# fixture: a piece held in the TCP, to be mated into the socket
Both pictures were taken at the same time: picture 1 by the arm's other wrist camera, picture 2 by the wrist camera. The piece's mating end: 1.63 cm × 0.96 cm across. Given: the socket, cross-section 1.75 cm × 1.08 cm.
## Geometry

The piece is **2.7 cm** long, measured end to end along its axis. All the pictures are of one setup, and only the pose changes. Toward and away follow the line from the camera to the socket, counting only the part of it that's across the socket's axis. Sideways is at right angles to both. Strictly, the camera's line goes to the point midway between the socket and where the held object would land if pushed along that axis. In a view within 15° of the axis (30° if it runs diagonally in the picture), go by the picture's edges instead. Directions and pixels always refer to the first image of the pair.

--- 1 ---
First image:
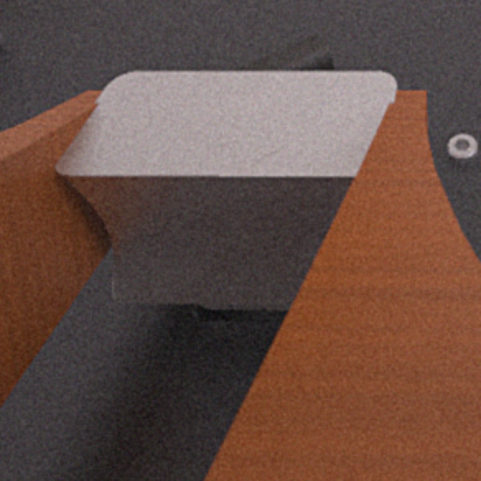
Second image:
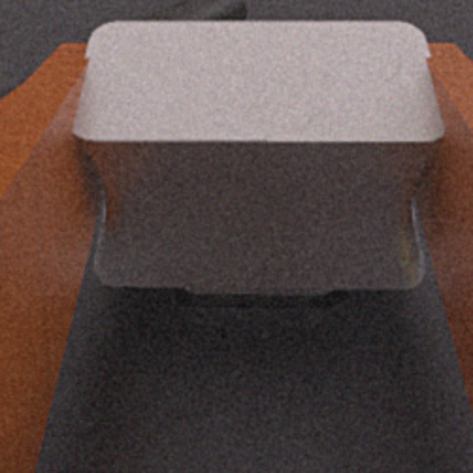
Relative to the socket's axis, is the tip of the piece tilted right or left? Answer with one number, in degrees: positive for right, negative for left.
0
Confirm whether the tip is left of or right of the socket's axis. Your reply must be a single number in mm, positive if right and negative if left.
0
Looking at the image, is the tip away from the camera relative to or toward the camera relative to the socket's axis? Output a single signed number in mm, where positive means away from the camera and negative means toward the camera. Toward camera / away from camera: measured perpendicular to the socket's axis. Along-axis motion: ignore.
0
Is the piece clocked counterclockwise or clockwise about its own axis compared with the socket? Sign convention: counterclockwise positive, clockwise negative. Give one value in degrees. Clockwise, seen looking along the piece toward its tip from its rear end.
0
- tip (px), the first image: (275, 274)

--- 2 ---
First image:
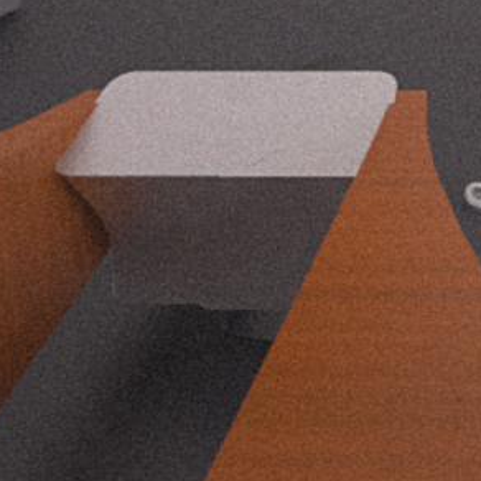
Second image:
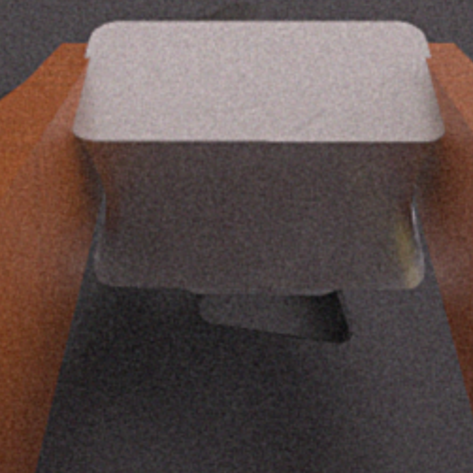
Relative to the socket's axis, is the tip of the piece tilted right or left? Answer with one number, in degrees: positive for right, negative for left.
11
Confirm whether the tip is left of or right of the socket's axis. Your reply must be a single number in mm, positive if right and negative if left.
-3
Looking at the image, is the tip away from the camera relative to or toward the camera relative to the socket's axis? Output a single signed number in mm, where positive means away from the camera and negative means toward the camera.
-1
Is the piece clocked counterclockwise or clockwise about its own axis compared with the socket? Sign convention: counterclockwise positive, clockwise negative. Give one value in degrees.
2
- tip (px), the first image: (275, 274)

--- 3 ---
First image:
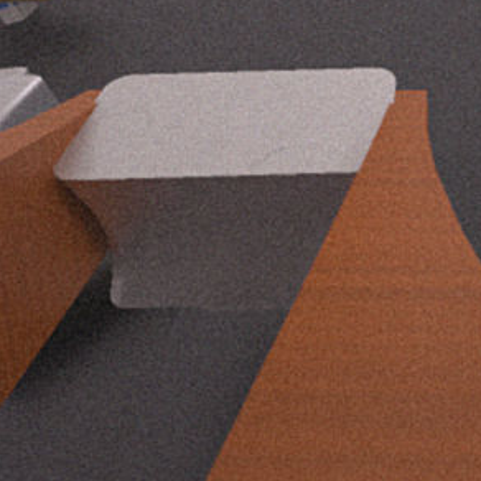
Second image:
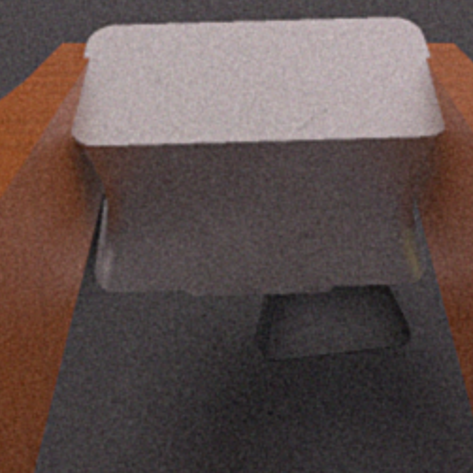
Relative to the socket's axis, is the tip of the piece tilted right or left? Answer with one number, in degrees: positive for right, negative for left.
-8
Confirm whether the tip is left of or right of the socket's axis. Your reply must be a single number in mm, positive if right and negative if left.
-6
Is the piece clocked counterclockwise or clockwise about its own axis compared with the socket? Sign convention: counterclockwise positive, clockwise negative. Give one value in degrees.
0
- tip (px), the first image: (276, 274)

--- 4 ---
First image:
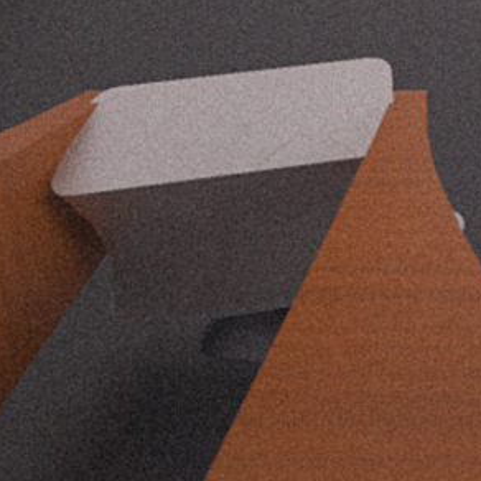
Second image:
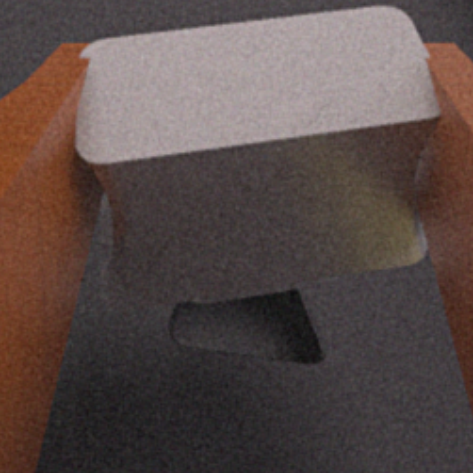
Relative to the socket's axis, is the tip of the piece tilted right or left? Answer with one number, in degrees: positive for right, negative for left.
14
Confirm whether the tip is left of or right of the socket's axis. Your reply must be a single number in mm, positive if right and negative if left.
-1
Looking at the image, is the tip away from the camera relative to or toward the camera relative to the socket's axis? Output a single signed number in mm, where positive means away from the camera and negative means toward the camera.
-1
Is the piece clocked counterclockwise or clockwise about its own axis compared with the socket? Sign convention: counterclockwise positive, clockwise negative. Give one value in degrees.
9
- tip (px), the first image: (276, 274)

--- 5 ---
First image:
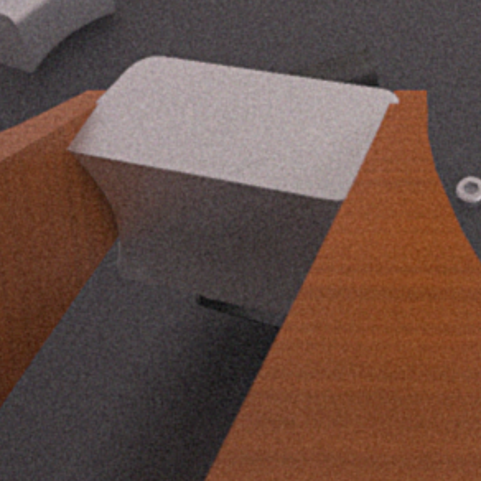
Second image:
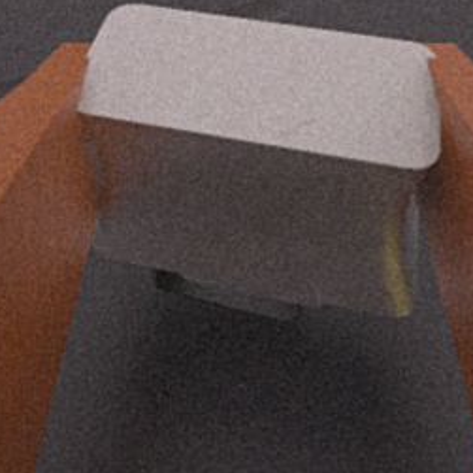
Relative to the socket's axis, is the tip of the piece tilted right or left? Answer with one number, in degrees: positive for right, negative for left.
0
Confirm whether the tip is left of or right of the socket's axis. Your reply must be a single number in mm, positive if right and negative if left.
1
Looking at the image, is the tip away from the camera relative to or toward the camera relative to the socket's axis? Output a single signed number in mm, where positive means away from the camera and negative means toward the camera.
-5
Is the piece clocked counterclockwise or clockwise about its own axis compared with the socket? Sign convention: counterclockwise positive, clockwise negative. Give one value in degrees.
3
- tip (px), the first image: (275, 274)

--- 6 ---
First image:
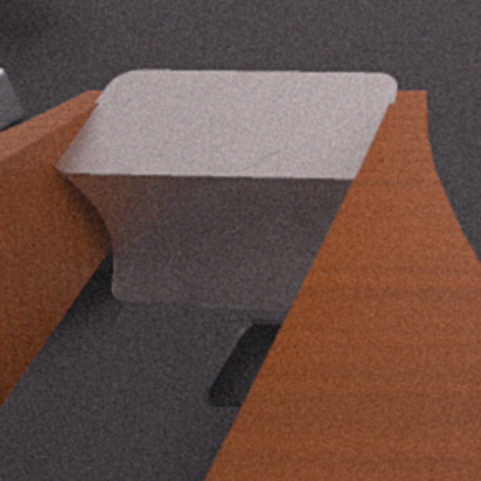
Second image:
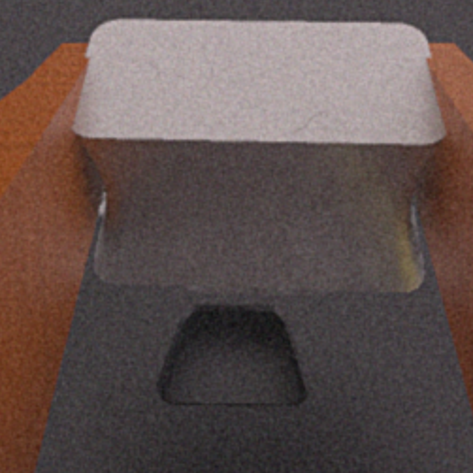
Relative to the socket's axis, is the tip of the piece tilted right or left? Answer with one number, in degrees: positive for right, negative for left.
0
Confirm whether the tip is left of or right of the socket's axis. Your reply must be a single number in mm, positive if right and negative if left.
3
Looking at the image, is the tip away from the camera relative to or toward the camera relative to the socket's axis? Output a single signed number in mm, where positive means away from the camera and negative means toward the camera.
-2
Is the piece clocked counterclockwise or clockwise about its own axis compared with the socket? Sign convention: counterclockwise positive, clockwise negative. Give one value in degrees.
-1
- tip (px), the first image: (275, 274)
